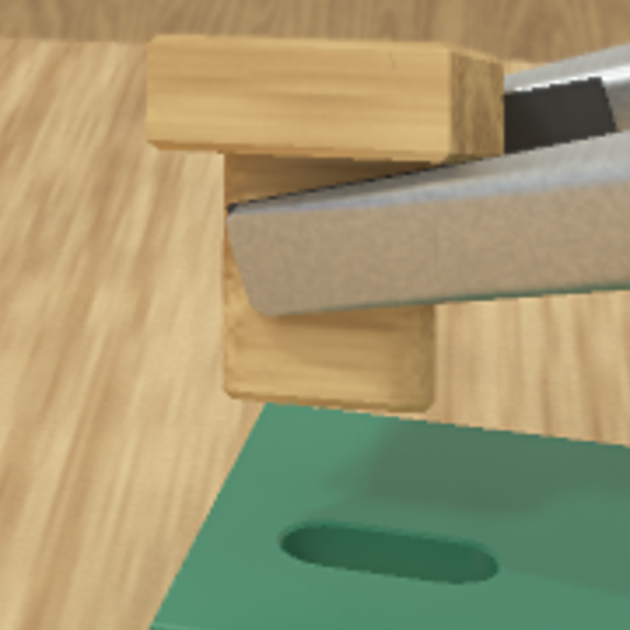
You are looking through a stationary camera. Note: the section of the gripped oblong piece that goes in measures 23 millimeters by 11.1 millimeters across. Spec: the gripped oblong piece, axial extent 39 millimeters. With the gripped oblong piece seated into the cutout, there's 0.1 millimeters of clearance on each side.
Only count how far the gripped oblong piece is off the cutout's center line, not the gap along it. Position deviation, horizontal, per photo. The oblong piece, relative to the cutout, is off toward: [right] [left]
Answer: Left
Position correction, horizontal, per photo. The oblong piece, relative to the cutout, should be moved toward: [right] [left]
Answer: Right
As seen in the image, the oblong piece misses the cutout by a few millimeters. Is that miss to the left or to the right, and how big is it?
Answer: To the left, 6.6 mm
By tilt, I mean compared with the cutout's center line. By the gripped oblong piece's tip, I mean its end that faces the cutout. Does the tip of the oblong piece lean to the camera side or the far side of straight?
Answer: It leans to the camera side, by 18°.
